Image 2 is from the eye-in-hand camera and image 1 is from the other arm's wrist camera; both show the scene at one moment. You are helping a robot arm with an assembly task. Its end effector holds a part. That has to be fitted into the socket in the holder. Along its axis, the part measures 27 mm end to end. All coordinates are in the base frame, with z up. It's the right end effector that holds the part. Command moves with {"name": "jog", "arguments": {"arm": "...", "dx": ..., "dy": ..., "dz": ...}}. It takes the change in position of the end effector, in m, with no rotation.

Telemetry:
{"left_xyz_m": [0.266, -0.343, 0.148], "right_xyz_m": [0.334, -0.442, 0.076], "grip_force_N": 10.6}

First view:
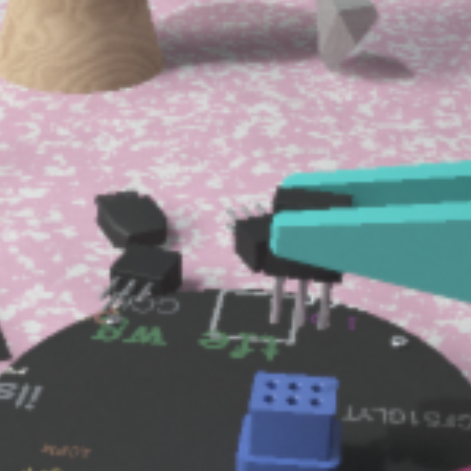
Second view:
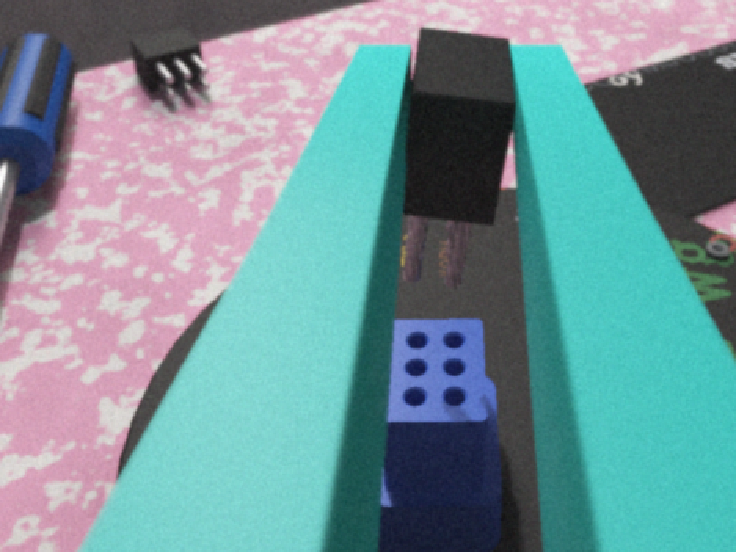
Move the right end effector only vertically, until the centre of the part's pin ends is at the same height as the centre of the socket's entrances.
{"name": "jog", "arguments": {"arm": "right", "dx": 0.000, "dy": 0.000, "dz": -0.019}}
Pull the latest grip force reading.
10.6 N
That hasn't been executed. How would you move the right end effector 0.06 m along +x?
{"name": "jog", "arguments": {"arm": "right", "dx": 0.060, "dy": 0.000, "dz": 0.000}}
